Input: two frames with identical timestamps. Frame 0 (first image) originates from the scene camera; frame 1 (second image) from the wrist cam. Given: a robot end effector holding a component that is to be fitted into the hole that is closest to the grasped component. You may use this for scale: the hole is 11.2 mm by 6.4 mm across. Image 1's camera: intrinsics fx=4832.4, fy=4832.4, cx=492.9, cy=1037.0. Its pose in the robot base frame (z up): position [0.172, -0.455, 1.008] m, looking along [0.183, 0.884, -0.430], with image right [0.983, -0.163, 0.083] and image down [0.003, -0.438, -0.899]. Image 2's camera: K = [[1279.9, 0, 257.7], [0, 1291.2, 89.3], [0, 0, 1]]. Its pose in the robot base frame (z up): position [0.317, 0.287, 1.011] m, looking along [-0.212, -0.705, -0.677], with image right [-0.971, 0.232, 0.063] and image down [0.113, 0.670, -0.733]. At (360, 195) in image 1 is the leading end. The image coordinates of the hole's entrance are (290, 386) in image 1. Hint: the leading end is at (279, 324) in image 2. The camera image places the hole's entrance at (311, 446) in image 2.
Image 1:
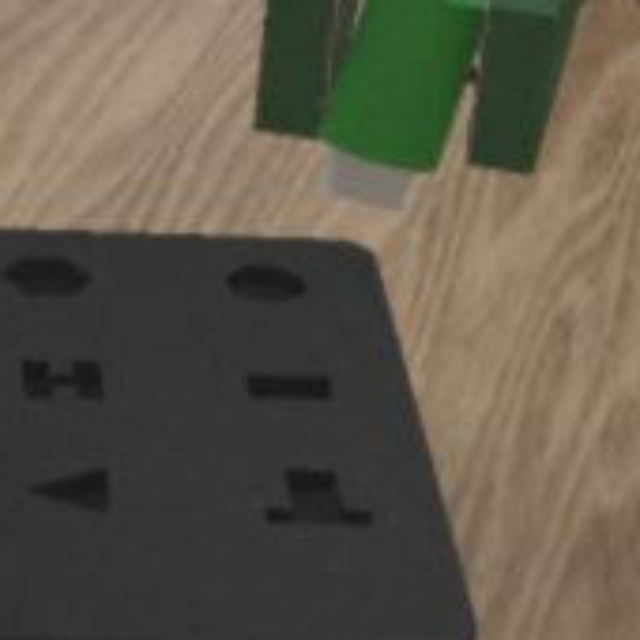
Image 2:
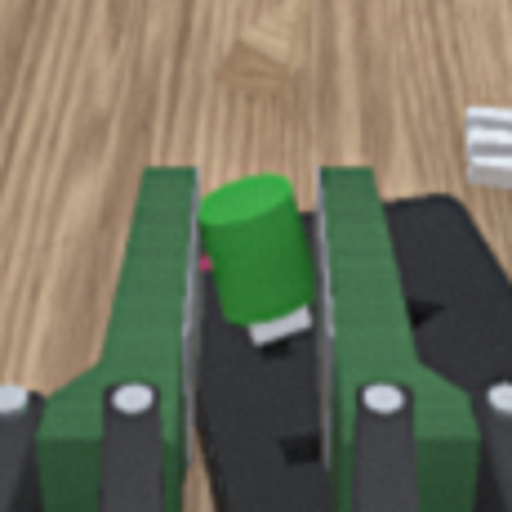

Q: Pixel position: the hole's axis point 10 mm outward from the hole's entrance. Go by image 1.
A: (296, 320)

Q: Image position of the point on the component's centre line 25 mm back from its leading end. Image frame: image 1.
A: (422, 22)

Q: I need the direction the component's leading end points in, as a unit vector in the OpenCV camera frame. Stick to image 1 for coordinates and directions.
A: [-0.33, 0.81, 0.48]

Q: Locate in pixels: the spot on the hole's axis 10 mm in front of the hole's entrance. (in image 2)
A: (314, 407)

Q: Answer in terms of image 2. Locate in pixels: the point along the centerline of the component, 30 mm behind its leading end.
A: (243, 199)

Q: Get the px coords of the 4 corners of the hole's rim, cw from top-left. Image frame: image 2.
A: (278, 438), (335, 428), (345, 454), (286, 465)

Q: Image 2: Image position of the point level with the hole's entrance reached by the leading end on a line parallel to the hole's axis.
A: (274, 444)

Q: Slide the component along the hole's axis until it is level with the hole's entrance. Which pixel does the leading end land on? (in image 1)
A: (339, 394)

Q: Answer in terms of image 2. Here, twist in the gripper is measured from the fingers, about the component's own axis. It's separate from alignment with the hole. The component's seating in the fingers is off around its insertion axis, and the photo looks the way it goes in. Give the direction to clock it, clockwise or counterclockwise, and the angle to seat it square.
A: clockwise, 15°

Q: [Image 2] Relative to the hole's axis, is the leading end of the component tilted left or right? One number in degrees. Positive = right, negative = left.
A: 12

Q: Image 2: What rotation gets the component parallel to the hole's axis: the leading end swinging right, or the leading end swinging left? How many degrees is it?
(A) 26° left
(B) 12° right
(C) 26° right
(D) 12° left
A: D

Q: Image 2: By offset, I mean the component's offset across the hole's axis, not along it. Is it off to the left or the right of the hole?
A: left

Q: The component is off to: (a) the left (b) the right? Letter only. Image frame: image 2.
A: a

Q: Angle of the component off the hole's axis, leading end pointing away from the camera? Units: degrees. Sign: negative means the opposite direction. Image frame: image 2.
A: 7

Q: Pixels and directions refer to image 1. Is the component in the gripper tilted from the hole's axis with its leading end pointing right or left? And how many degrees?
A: Left, 13°
